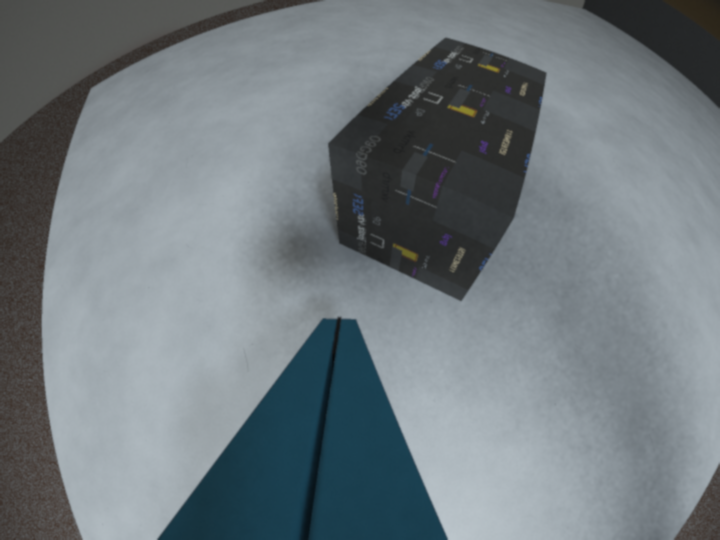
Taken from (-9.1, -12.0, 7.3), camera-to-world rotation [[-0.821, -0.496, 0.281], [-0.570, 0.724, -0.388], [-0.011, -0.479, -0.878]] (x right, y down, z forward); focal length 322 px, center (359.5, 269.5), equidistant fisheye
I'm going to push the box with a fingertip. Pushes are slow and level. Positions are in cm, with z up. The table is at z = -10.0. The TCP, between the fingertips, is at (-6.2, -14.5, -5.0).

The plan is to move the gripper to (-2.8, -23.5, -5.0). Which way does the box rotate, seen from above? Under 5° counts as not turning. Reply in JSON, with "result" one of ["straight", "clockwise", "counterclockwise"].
{"result": "clockwise"}

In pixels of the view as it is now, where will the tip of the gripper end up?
(388, 168)

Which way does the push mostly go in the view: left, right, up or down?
up

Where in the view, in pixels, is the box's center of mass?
(457, 143)

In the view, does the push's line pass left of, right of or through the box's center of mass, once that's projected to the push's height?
Left of it
